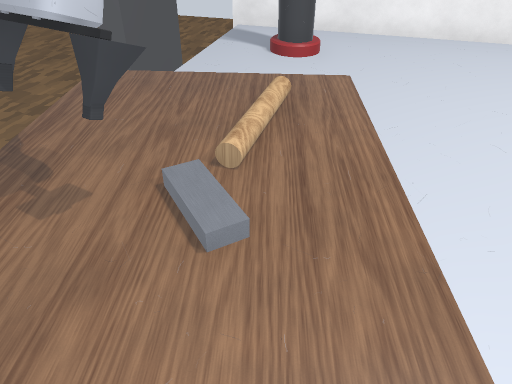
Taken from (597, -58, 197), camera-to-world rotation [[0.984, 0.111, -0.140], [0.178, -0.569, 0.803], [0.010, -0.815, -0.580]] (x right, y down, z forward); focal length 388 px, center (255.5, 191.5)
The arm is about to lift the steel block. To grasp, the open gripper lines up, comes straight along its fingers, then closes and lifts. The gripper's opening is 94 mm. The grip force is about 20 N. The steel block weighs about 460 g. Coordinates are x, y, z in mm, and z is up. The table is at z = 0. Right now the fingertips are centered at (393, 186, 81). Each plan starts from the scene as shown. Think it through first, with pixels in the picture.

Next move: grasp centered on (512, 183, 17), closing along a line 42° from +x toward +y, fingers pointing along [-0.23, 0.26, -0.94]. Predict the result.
Open fingertips: (145, 211) and (253, 176)
Their height above the table: 17 mm
Way in: clear.
The fingers overlap it by 2 mm from their tips.
Width at the pads: 34 mm
Once gripped, the pads press on it head-on.
Weight: about 460 g
Center of mass: (202, 200)
The pads can hold that.
Answer: It's held firmly, and lifts cleanly.

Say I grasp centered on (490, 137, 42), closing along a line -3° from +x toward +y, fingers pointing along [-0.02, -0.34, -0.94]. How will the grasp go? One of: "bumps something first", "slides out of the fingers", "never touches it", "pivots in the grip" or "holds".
Open fingertips: (87, 186) and (216, 207)
Their height above the table: 42 mm
Way in: clear.
Between the pads: nothing. They close 67 mm to the side of it.
Answer: never touches it

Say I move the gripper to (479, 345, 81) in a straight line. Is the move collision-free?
Path of the gripper's tip: (44, 103) to (212, 51)
Height above the table: 81 mm to 81 mm
Nothing is in the way.
Answer: Yes

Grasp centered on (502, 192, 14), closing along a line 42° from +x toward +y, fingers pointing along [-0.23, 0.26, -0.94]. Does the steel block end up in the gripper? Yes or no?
Open fingertips: (138, 204) and (244, 171)
Their height above the table: 14 mm
Way in: clear.
The fingers overlap it by 5 mm from their tips.
Width at the pads: 34 mm
Once gripped, the pads press on it head-on.
Weight: about 460 g
Center of mass: (202, 200)
The pads can hold that.
Answer: Yes

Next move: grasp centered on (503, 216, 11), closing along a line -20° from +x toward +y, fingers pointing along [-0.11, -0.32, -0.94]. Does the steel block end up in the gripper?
Open fingertips: (162, 161) and (250, 191)
Their height above the table: 11 mm
Way in: clear.
The fingers overlap it by 9 mm from their tips.
They meet a corner or a slope.
That's too steep for friction to hold.
Answer: No
